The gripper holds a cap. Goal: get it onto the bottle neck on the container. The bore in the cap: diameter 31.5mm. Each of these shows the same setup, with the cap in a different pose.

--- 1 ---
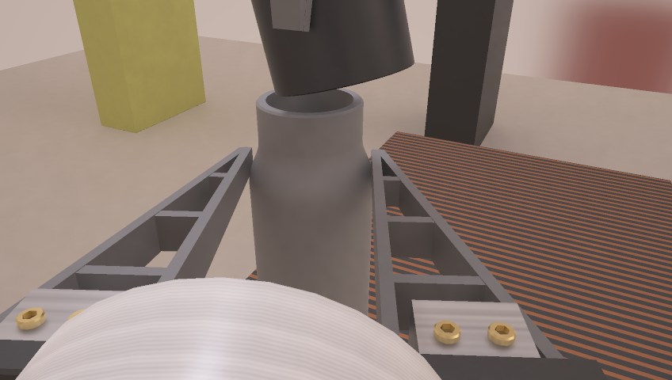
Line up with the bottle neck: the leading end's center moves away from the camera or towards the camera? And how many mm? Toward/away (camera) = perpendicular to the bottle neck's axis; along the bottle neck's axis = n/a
12.8 mm away
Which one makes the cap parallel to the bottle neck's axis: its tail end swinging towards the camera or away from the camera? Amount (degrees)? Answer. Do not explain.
9° towards
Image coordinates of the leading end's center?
(344, 78)
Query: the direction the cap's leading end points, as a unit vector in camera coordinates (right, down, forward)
[0.22, 0.92, 0.31]
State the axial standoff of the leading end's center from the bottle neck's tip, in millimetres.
9.2

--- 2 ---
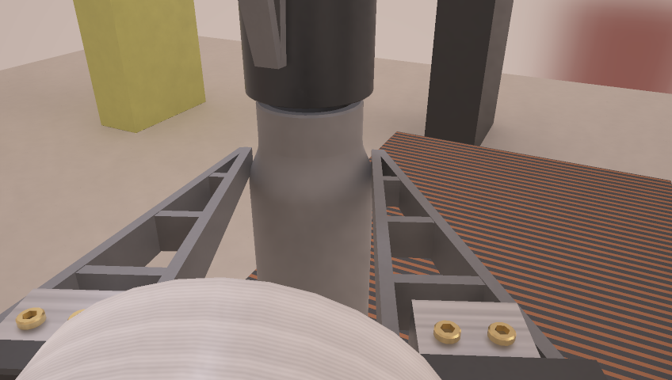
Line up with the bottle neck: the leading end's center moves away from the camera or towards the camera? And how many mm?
0.0 mm
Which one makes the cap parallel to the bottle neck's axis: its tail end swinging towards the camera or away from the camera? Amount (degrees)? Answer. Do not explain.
0°
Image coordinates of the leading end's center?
(309, 89)
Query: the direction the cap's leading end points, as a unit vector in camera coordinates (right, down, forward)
[0.00, 0.89, 0.45]
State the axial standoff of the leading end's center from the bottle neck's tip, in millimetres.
2.8

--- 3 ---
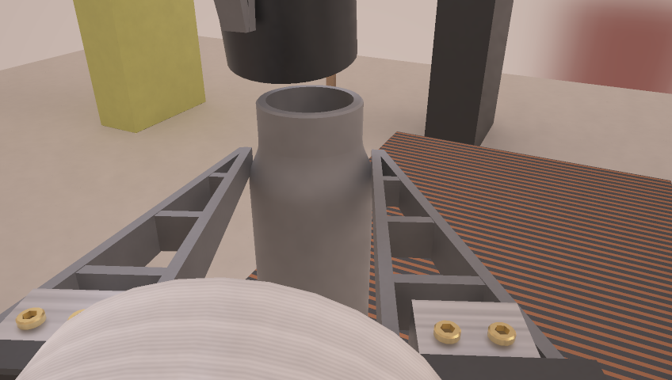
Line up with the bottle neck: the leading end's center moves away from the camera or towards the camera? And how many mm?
1.8 mm towards
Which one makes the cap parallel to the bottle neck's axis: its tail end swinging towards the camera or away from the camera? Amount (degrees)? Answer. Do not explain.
10° away
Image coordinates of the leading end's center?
(292, 55)
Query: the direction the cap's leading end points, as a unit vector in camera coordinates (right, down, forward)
[0.05, 0.79, 0.61]
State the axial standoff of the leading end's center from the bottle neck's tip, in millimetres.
11.8

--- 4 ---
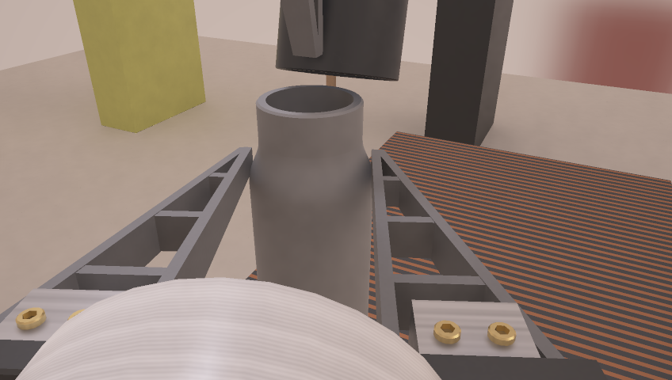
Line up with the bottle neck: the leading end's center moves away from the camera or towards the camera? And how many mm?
6.4 mm towards
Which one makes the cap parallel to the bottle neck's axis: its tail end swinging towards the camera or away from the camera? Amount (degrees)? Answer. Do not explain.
15° towards
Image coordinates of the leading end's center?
(337, 74)
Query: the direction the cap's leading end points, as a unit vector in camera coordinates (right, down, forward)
[-0.10, 0.98, 0.20]
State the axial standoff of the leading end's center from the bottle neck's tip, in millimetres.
5.2

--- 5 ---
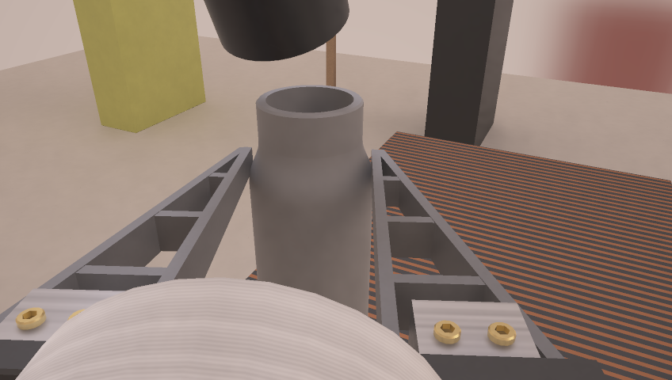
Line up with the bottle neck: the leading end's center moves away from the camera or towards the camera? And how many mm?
3.1 mm towards
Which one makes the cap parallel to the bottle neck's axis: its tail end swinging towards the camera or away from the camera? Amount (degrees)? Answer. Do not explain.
22° away
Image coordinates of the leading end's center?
(284, 21)
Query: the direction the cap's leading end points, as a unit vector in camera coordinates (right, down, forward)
[0.18, 0.64, 0.75]
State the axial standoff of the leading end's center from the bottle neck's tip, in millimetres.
20.8

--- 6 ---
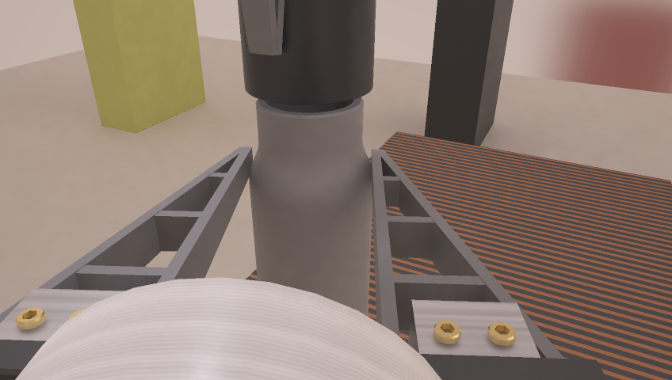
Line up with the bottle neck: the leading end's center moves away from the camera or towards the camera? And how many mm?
0.2 mm towards
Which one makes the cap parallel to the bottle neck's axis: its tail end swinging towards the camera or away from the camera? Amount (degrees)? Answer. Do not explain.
0°
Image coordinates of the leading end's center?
(309, 86)
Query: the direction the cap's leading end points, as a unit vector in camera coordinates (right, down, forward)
[0.00, 0.89, 0.45]
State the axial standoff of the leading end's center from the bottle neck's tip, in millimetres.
3.6

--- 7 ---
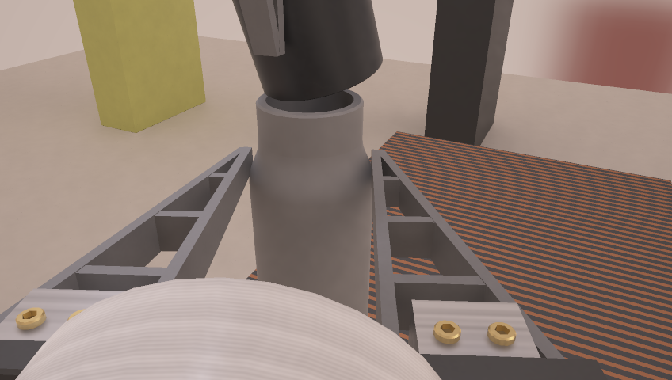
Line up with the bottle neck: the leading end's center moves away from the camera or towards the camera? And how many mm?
6.9 mm towards
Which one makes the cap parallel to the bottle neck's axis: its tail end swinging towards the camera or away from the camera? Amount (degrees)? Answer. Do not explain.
7° away
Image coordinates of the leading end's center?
(322, 72)
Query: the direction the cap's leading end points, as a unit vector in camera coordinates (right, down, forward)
[0.24, 0.80, 0.55]
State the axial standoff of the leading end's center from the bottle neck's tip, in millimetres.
5.8

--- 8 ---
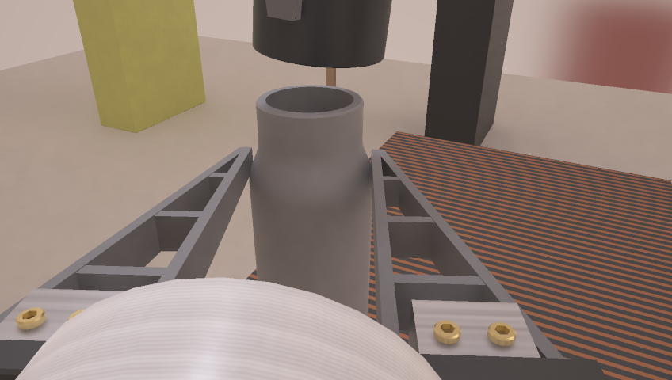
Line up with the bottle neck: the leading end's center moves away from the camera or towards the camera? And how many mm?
0.3 mm towards
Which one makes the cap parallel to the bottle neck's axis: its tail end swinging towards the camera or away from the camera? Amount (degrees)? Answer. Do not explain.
1° away
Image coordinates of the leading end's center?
(318, 50)
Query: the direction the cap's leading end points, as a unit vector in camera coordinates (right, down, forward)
[-0.09, 0.88, 0.47]
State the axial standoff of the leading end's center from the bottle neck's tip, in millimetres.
13.6
